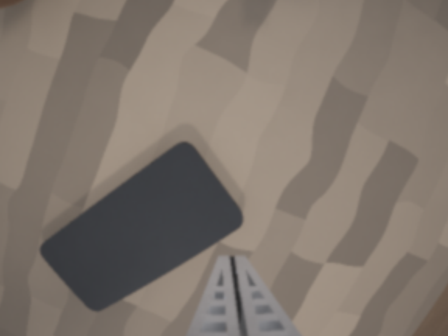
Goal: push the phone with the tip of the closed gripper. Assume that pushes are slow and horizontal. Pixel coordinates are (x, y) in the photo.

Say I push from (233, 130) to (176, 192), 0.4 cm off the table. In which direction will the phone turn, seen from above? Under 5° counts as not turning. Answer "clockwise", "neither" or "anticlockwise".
neither
